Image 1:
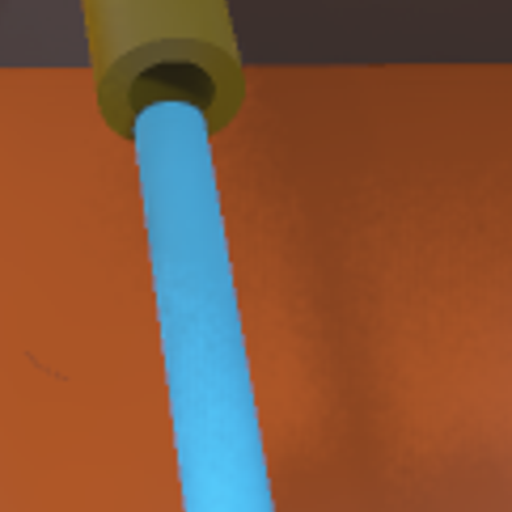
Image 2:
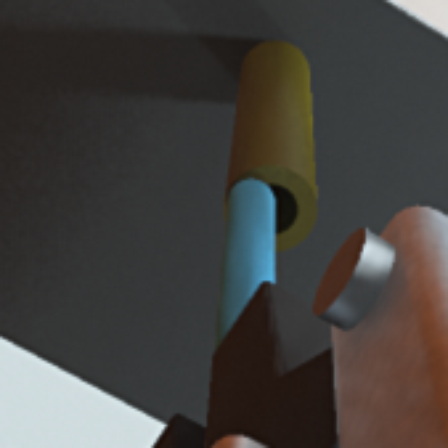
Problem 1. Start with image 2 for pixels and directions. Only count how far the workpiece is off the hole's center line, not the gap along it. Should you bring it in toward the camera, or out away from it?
Out away from it

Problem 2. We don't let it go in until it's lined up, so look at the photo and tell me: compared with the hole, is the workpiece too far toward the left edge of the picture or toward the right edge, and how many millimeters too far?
Toward the left edge, 2.1 mm

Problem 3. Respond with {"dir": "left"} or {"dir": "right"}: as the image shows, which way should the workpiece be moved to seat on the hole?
{"dir": "right"}
